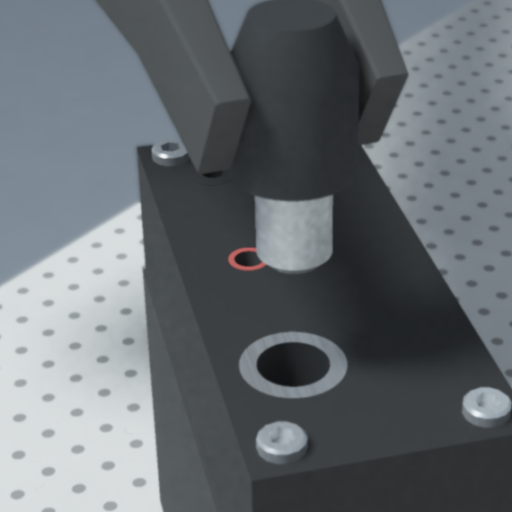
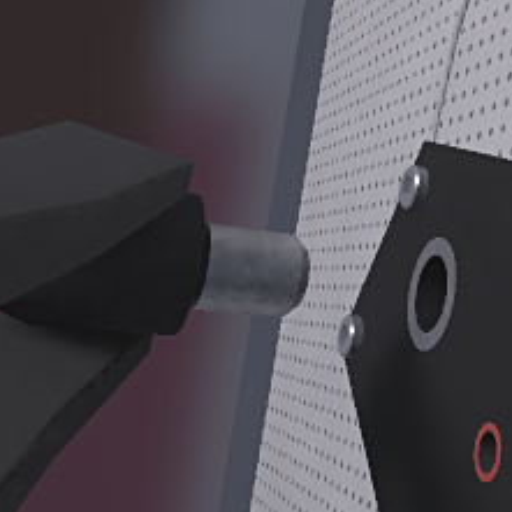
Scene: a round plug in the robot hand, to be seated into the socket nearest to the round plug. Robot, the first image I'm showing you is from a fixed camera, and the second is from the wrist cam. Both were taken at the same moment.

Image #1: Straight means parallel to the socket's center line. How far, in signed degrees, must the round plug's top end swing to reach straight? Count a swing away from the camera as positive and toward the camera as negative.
-2°

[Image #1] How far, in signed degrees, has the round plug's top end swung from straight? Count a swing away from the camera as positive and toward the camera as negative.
+2°
